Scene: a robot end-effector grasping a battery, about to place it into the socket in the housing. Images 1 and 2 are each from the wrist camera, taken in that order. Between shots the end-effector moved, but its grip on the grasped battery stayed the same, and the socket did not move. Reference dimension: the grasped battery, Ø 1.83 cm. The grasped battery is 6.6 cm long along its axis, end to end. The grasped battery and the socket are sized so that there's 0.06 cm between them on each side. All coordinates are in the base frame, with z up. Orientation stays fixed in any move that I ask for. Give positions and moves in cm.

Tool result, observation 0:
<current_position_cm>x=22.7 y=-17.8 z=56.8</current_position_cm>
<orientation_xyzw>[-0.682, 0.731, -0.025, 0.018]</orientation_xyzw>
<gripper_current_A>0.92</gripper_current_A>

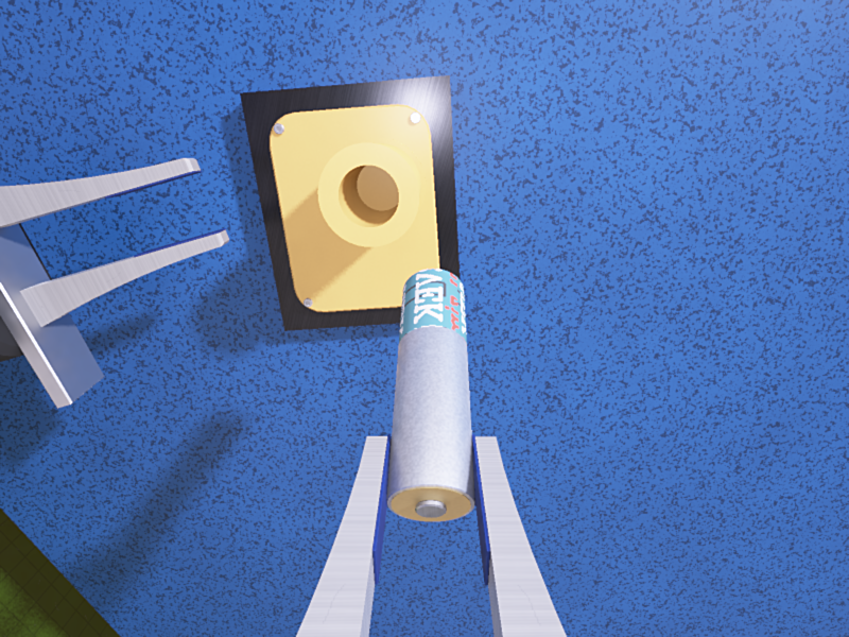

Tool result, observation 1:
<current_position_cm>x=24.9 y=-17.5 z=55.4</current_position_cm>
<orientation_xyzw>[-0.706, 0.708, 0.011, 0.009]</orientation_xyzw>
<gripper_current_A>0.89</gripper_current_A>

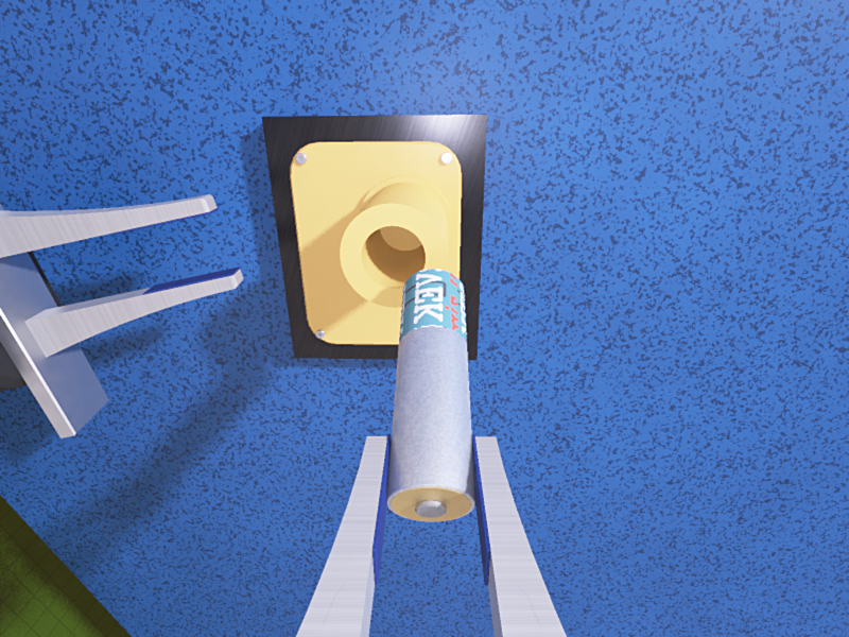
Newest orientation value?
[-0.706, 0.708, 0.011, 0.009]
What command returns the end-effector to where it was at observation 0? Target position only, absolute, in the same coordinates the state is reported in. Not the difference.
x=22.7 y=-17.8 z=56.8
